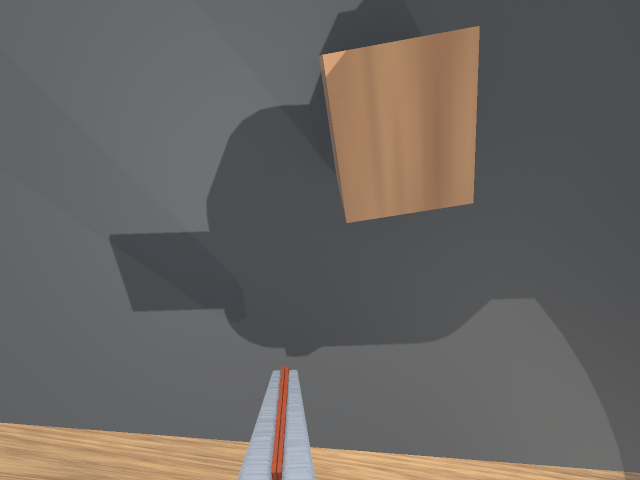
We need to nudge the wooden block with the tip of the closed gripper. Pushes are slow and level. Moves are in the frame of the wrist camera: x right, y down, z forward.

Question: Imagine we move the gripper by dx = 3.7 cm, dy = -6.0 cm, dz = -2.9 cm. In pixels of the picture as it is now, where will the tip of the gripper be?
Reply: [454, 148]

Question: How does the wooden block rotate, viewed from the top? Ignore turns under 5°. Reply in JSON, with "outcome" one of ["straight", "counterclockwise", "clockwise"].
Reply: {"outcome": "counterclockwise"}

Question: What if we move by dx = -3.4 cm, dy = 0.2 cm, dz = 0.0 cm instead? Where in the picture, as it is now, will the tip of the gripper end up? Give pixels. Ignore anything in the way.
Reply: [168, 390]

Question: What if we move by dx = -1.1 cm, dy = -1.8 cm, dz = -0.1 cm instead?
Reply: [247, 320]

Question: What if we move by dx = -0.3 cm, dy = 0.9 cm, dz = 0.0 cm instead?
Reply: [275, 415]
